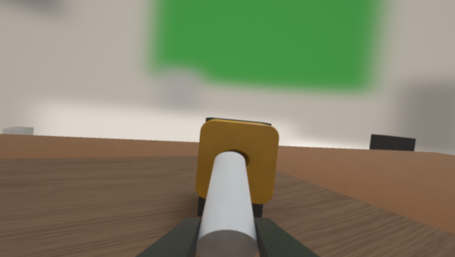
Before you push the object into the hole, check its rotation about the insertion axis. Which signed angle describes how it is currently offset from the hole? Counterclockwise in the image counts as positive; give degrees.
+5°

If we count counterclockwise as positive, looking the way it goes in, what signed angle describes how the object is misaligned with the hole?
5°

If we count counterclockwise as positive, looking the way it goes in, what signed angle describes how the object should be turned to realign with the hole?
-5°

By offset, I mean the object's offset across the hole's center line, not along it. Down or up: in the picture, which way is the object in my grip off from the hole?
up

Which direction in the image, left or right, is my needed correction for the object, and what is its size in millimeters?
Right, 3.2 mm

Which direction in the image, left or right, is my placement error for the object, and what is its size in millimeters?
Left, 3.2 mm

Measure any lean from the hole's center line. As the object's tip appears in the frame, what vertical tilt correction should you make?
Tip tilted down
